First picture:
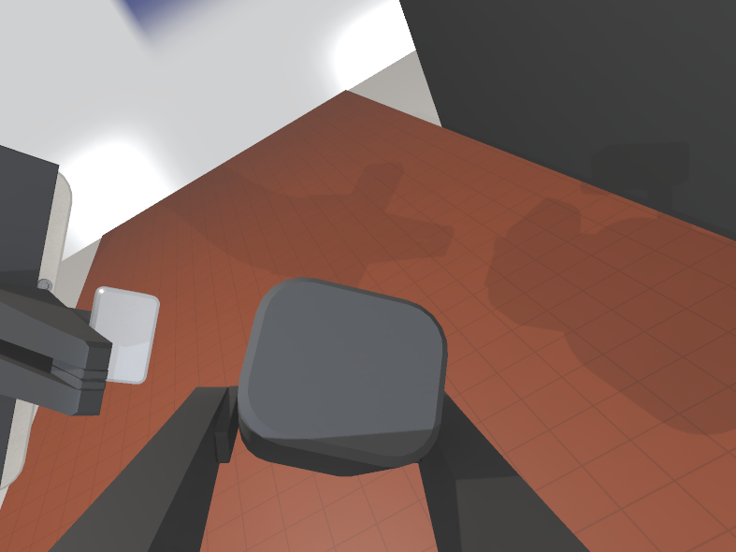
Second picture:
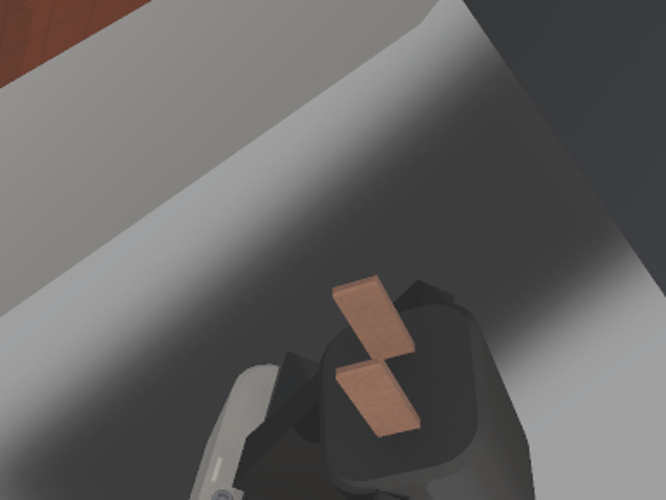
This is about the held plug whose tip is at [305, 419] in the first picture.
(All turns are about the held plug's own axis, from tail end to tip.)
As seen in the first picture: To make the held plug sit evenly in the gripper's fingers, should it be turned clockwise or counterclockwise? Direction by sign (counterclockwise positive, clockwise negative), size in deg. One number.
11
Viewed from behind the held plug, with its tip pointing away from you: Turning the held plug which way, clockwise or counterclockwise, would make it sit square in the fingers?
counterclockwise
